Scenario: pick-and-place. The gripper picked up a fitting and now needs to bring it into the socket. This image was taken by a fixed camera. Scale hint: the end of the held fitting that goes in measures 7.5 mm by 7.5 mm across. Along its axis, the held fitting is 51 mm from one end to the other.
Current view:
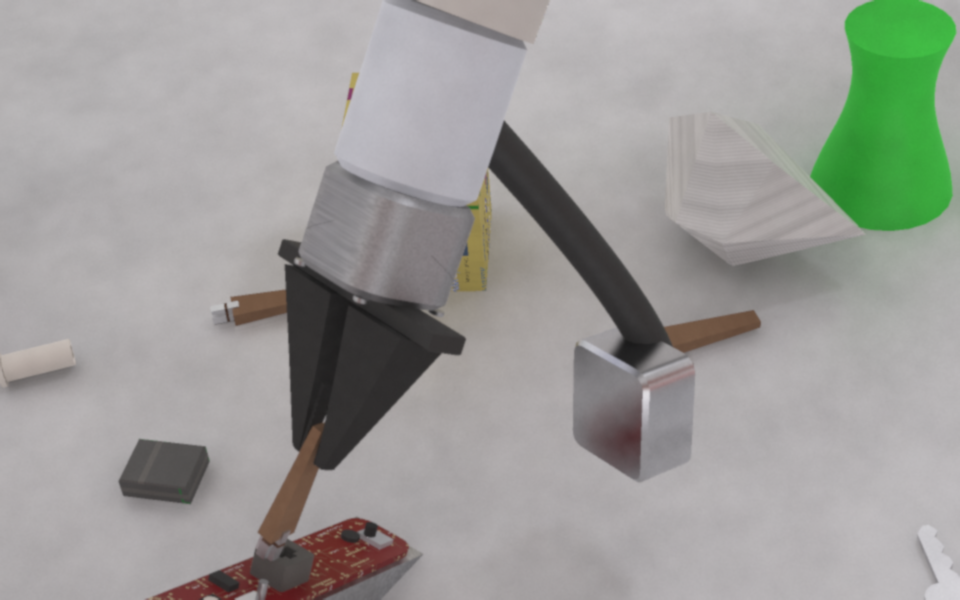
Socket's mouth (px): [284, 551]
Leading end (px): [266, 553]
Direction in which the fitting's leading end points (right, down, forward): [-0.40, 0.83, 0.40]
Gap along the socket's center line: 2.5 mm
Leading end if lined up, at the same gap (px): [286, 544]
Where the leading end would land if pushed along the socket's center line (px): [264, 560]

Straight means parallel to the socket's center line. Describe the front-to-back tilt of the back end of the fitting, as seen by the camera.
Leaning toward the camera

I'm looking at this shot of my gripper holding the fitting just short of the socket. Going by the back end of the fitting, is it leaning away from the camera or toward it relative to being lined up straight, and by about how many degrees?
Toward the camera, 7°

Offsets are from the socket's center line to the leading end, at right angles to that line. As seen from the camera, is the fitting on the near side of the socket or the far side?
near

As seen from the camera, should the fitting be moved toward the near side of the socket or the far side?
far

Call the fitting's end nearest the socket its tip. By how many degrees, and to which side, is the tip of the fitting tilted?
10° to the left

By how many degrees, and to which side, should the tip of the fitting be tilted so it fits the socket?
10° to the right

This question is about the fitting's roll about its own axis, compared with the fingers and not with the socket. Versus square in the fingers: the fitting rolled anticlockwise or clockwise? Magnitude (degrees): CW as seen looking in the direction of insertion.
22° anticlockwise

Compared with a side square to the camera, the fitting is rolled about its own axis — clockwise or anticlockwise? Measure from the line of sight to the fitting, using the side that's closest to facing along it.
Clockwise

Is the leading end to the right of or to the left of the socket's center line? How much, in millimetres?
5.7 mm left
